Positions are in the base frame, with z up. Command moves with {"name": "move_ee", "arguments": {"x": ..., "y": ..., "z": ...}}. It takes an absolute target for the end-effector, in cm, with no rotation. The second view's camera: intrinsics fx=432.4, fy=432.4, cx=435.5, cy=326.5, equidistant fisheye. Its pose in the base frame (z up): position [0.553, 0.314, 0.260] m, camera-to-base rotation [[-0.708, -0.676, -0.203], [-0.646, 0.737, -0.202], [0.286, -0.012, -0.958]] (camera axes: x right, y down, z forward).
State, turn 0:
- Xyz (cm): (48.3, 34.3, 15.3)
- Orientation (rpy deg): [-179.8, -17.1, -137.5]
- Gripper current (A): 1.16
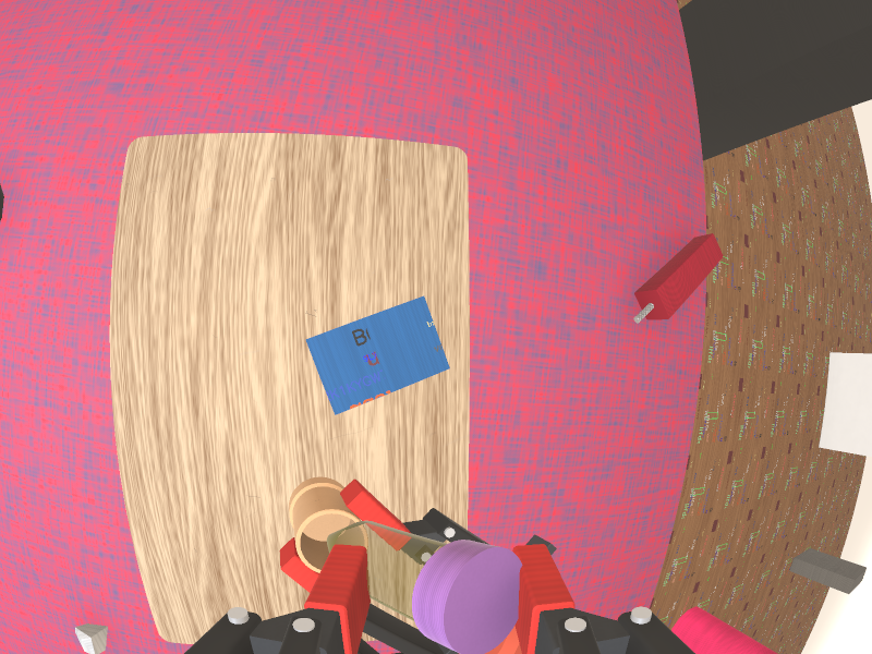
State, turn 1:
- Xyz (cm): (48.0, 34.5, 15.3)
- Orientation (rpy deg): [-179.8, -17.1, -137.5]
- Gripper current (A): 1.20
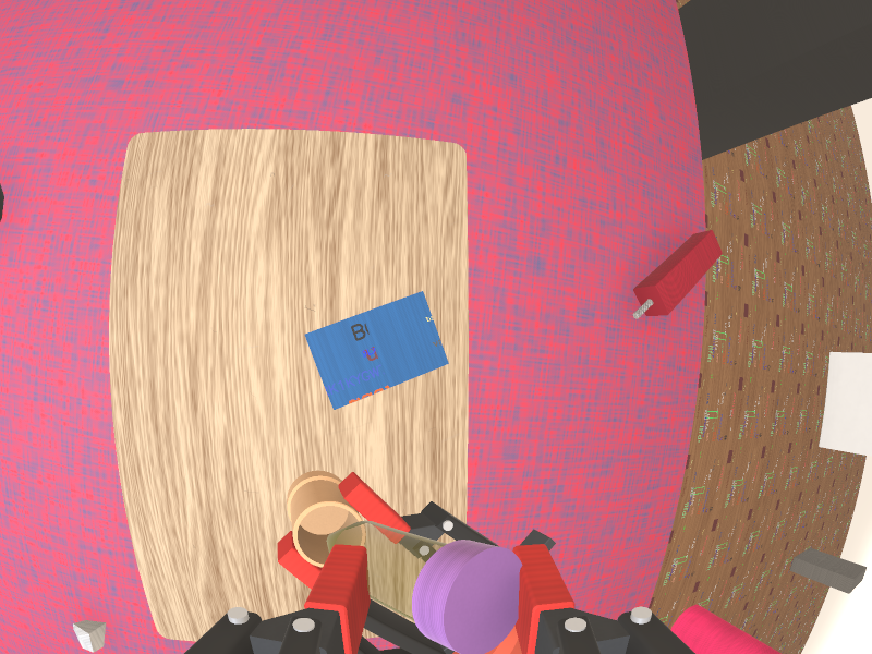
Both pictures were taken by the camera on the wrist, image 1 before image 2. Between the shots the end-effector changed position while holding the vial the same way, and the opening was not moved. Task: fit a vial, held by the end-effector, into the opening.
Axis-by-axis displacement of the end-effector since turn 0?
(-0.3, 0.2, 0.0)
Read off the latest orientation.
[-179.8, -17.1, -137.5]
